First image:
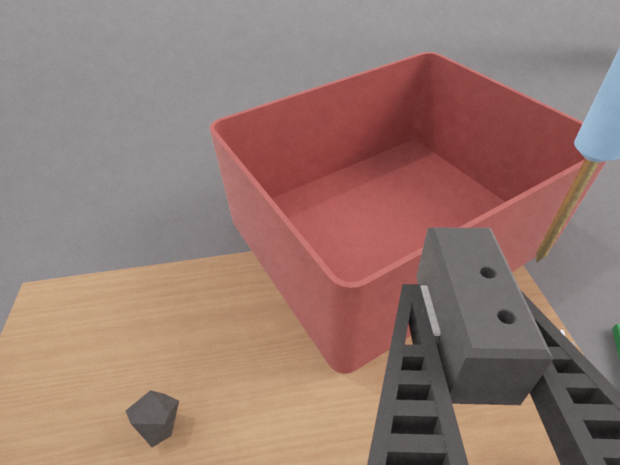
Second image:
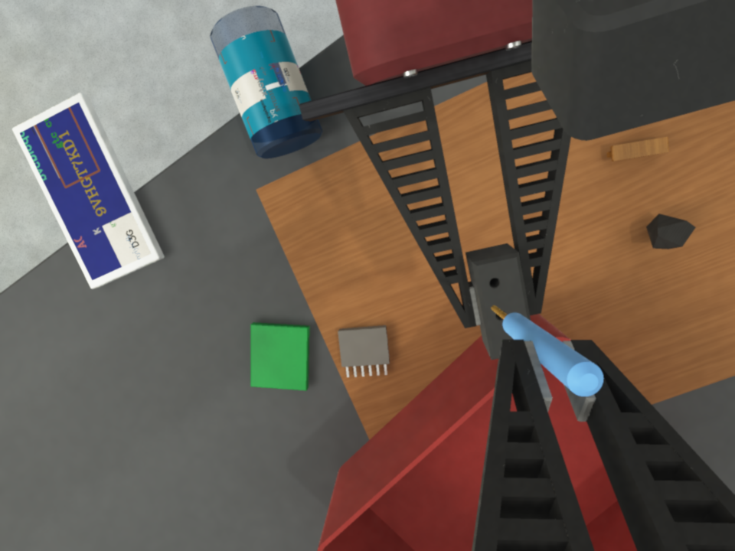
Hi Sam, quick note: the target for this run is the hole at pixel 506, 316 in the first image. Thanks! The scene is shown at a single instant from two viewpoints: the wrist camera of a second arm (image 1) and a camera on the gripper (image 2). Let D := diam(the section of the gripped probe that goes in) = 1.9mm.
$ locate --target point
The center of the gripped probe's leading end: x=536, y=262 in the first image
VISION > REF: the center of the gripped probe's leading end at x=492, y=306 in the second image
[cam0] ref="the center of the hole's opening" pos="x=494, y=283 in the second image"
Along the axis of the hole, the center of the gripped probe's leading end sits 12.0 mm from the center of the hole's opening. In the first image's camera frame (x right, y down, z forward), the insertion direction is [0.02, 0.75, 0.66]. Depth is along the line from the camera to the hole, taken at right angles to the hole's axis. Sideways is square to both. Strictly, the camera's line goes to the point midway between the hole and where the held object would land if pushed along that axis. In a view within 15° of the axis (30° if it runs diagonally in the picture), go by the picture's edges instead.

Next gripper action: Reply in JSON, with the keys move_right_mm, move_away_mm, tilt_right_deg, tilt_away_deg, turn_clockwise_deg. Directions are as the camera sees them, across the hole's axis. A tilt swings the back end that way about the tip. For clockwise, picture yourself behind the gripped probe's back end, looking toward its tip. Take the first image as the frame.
{"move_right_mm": -0.4, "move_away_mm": -6.2, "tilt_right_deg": -1, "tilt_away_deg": 7, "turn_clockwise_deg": 0}
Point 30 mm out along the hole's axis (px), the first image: x=562, y=205
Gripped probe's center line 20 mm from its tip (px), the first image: x=576, y=188
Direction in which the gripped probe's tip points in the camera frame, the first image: [0.09, 0.67, 0.74]
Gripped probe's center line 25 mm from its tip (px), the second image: x=511, y=321
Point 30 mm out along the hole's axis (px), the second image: x=513, y=307
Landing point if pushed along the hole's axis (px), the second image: x=486, y=297
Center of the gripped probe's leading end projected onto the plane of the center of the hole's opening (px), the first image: x=517, y=299

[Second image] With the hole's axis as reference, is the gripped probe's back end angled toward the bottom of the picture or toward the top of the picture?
Up

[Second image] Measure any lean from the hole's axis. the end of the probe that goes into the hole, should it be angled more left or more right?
right

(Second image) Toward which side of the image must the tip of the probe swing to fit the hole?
Right
